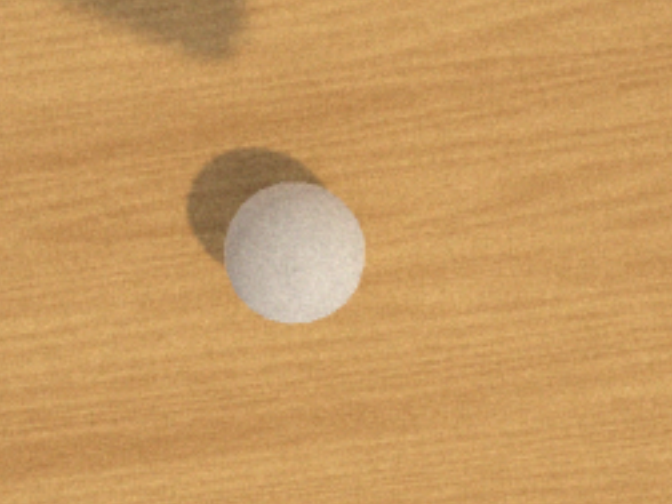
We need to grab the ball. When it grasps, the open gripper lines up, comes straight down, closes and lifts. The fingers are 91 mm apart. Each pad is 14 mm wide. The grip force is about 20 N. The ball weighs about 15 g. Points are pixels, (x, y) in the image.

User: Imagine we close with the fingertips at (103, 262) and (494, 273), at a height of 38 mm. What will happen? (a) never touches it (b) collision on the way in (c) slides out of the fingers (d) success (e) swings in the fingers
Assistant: a
